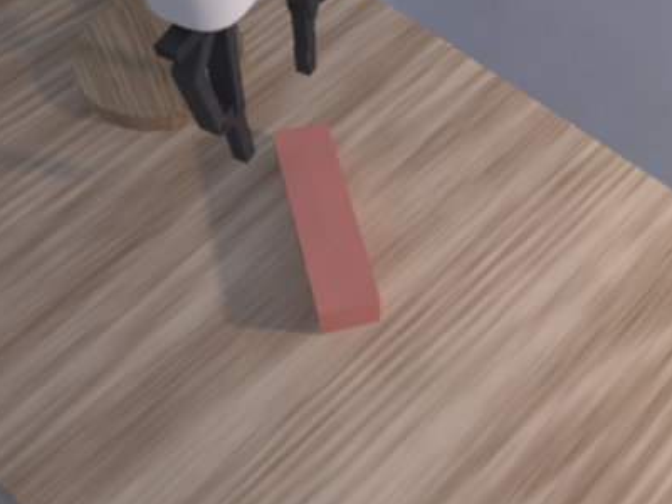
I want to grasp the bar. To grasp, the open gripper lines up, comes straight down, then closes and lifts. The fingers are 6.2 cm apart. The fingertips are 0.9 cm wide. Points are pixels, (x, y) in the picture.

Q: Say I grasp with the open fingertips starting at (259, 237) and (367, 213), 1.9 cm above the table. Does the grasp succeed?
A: Yes.
